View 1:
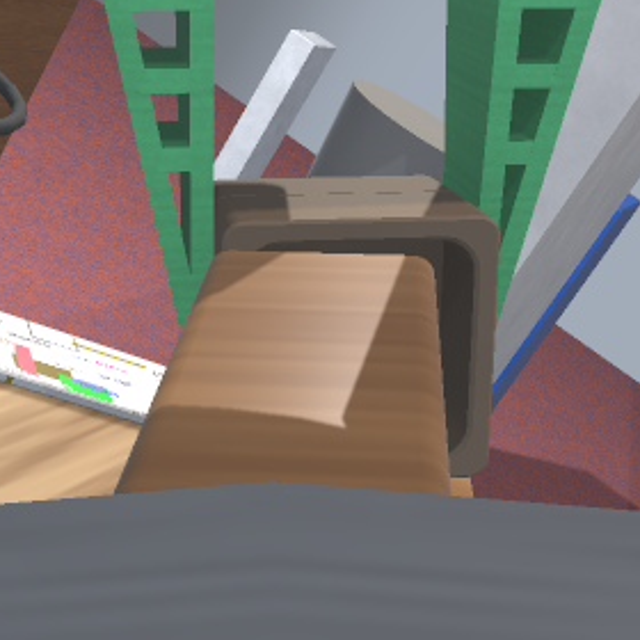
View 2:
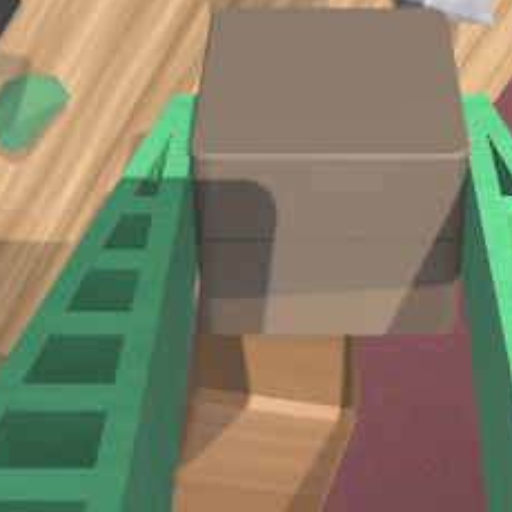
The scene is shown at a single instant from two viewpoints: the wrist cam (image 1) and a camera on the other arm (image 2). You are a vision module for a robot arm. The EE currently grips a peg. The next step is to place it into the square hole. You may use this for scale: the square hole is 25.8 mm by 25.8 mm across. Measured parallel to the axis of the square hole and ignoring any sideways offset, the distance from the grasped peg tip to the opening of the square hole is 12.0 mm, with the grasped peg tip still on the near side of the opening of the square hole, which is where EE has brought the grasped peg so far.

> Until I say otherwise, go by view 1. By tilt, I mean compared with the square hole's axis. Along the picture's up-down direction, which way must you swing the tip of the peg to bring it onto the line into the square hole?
Downward

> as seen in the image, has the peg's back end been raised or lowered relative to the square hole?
it's been lowered.
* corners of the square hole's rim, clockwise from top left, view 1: [247, 246], [477, 240], [467, 456], [248, 467]

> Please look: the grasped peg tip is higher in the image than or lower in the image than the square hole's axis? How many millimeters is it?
higher, 4.0 mm
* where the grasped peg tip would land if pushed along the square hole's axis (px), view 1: [302, 324]
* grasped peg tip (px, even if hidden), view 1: [320, 354]
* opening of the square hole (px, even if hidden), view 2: [329, 245]

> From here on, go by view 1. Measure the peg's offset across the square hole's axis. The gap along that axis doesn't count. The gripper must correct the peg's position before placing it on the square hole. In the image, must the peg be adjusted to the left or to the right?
To the right
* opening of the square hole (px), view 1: [361, 355]

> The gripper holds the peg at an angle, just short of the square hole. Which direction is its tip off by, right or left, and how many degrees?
Right, 13 degrees

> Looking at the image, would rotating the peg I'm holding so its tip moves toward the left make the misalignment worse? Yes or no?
No
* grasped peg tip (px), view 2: [279, 332]
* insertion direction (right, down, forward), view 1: [-0.14, -0.31, 0.94]
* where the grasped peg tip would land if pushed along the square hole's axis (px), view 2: [277, 267]
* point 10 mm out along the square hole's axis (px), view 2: [329, 300]
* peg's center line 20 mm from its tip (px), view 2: [252, 420]
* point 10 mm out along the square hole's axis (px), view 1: [379, 382]
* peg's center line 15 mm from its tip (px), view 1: [311, 412]

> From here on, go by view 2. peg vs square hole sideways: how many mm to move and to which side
6.9 mm, right

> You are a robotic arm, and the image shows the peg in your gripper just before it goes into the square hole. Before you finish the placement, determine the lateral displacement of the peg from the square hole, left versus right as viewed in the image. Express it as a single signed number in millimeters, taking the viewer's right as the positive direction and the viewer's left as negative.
-6.9 mm
